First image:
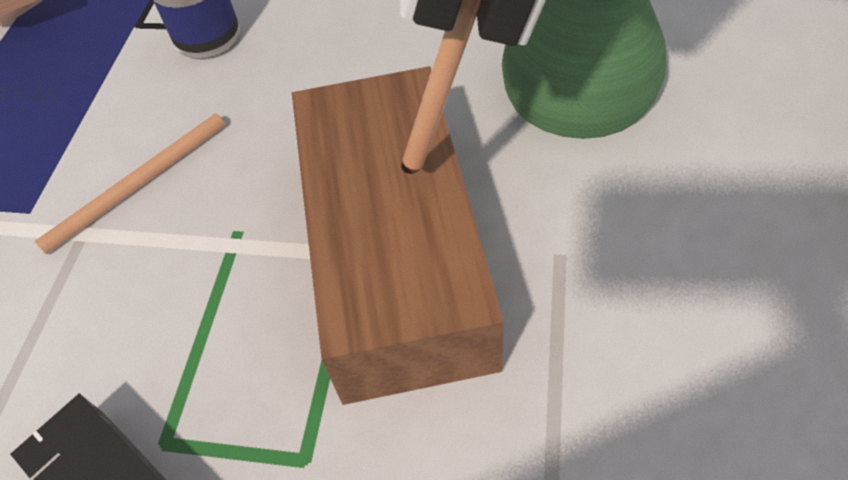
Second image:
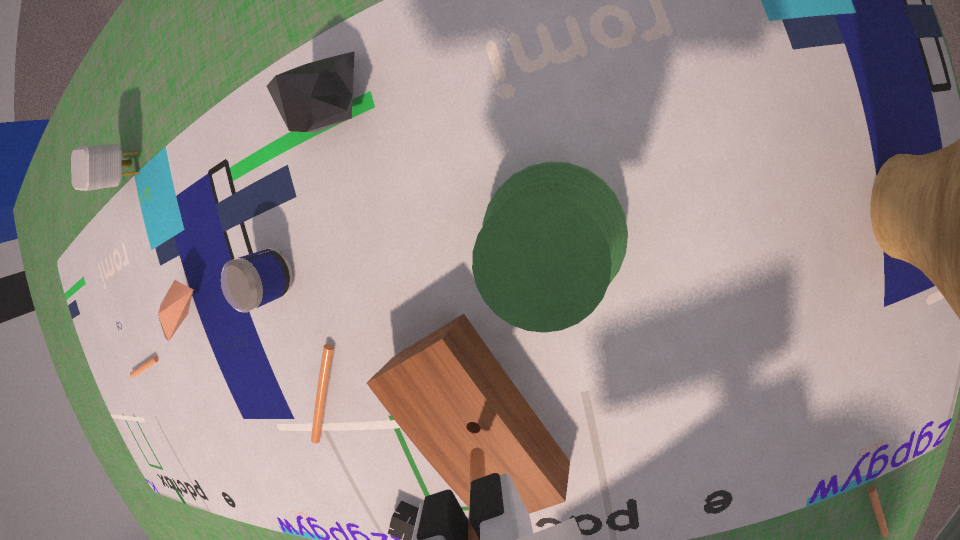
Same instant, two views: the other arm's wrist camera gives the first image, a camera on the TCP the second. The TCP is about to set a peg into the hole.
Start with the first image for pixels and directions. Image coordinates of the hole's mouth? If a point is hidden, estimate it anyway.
[411, 165]
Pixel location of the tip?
[412, 162]
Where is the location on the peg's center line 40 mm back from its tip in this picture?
[464, 11]
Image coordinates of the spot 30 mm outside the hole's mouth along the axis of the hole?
[398, 72]
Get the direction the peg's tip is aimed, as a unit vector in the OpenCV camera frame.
[-0.25, 0.64, 0.73]
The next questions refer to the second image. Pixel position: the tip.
[477, 453]
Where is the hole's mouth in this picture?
[473, 427]
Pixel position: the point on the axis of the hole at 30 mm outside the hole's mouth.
[446, 482]
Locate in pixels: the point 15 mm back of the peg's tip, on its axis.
[477, 474]
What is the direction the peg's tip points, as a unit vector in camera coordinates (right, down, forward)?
[0.00, 0.00, 1.00]
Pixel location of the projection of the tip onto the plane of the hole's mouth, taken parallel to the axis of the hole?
[483, 440]
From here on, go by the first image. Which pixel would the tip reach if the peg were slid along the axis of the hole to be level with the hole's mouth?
[415, 184]
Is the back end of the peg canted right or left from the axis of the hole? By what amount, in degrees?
Right, 19.8°
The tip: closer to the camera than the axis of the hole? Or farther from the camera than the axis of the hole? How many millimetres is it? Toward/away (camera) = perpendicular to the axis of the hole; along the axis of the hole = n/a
Closer, 6.1 mm
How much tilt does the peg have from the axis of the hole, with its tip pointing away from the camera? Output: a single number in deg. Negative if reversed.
-4.1
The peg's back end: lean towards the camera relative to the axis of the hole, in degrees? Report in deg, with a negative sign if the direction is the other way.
-4.1
